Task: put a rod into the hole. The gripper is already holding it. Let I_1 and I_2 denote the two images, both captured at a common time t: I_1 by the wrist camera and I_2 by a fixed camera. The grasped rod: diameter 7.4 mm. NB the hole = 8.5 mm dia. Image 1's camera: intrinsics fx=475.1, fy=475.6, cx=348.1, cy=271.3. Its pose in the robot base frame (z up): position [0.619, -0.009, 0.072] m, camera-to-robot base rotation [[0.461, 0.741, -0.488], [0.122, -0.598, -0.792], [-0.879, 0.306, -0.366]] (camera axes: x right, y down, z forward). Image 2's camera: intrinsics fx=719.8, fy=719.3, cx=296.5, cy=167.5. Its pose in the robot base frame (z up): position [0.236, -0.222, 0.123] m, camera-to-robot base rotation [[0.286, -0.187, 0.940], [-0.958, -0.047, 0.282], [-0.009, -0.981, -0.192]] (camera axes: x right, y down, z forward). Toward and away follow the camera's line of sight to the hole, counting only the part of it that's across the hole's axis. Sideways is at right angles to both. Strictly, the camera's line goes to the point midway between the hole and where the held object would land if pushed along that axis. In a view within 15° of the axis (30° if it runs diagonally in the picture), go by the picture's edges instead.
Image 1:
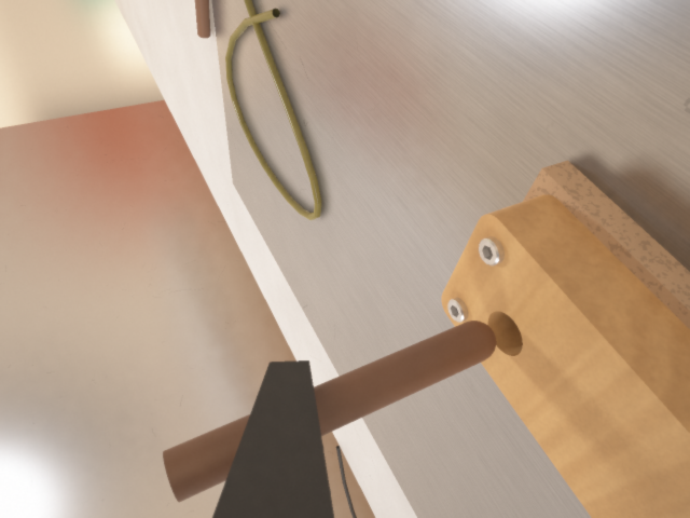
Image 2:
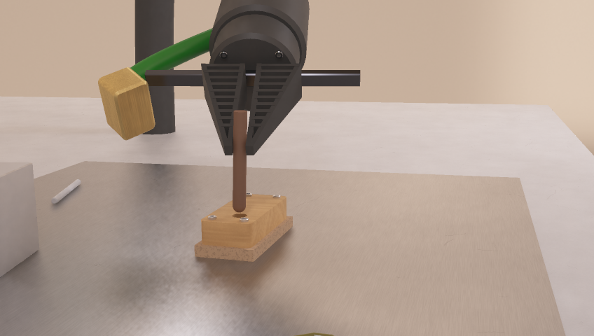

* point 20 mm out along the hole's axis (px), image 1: x=412, y=376
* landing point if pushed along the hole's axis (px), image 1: x=500, y=329
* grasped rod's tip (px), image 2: x=239, y=212
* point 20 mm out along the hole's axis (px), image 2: x=238, y=180
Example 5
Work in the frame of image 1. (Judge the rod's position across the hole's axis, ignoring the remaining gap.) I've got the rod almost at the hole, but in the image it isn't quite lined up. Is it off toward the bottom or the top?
top
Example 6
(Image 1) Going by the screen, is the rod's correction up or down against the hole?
The correction is down on the screen.
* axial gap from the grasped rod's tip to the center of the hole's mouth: 2.3 mm
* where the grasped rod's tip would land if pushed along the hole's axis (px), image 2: x=239, y=216
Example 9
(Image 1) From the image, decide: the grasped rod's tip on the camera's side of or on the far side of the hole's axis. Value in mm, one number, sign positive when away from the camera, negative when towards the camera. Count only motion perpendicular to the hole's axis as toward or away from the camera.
0.5
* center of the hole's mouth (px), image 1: x=504, y=333
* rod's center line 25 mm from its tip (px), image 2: x=239, y=168
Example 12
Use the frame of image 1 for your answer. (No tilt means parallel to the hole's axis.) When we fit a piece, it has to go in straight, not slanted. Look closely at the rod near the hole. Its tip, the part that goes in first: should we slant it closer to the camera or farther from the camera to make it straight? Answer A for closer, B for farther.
B
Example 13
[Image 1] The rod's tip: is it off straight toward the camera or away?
Toward, by 3°.
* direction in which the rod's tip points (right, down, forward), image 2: [-0.03, 0.97, 0.23]
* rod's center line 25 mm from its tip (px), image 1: x=367, y=388
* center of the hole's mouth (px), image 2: x=239, y=215
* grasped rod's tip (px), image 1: x=490, y=334
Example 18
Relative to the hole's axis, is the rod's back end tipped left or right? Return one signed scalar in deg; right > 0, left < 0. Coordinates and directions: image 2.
2
